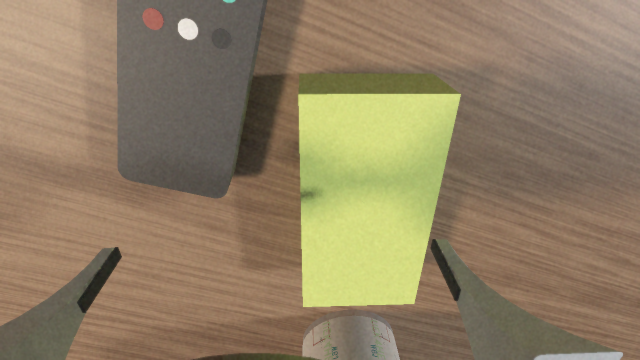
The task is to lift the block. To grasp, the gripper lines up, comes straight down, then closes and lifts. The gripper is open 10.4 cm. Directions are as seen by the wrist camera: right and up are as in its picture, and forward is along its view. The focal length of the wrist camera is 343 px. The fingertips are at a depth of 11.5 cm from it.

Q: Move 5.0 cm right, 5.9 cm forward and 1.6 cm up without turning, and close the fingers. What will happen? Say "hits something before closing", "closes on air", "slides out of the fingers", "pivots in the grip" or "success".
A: success

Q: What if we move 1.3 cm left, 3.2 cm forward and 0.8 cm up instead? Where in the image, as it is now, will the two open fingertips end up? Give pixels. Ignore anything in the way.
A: (133, 217) and (378, 212)

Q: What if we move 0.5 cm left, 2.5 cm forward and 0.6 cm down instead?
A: (142, 254) and (398, 247)

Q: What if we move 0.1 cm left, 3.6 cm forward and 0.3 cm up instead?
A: (166, 228) and (403, 222)

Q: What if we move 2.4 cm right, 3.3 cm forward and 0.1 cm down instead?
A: (221, 238) and (461, 232)

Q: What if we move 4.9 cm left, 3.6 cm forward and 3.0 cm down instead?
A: (56, 303) and (296, 296)

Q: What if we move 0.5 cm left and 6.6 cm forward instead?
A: (183, 225) and (381, 220)

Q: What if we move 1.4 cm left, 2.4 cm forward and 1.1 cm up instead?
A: (121, 211) and (379, 205)
